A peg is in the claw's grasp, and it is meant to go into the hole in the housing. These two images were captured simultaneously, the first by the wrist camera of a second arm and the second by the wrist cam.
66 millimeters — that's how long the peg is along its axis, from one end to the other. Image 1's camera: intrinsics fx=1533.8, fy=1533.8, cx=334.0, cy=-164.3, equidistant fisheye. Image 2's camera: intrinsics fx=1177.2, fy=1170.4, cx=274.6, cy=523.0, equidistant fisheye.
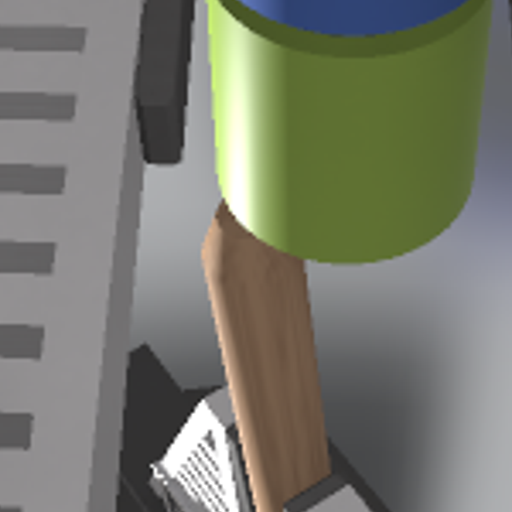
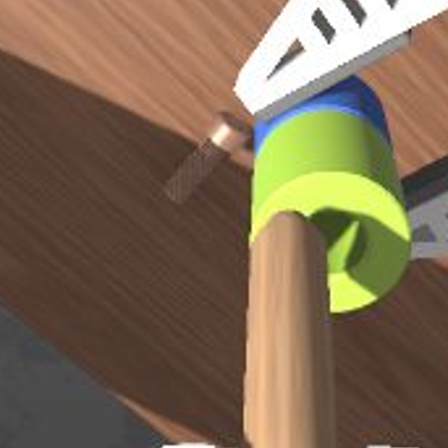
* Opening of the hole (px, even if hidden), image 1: (345, 167)
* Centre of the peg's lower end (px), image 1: (246, 214)
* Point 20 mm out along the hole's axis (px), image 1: (341, 318)
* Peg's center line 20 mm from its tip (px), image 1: (267, 345)
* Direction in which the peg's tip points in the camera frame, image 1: [-0.05, -0.78, -0.63]
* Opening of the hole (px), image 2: (331, 245)
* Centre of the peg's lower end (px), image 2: (288, 227)
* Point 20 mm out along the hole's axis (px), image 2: (338, 330)
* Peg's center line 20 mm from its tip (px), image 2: (289, 329)
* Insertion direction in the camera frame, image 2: [0.00, -0.65, 0.76]
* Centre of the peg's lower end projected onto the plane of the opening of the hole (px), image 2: (288, 202)
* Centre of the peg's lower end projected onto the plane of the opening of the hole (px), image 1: (243, 156)

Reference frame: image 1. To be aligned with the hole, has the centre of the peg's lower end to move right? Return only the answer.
Yes

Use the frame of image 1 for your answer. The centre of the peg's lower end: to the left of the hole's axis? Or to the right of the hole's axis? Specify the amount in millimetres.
8 mm left

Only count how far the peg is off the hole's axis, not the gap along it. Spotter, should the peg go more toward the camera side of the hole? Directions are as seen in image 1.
Yes

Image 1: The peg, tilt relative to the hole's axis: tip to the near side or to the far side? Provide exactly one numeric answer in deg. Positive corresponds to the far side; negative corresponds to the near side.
-3

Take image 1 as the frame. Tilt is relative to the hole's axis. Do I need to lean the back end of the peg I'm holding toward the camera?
Yes.

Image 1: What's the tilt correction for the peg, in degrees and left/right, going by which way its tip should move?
4° right

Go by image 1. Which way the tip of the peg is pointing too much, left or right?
It points too much to the left.

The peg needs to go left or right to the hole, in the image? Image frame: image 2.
Right

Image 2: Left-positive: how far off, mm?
5 mm

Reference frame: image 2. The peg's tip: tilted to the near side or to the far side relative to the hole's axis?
Near side

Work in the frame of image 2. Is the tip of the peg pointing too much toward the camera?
Yes
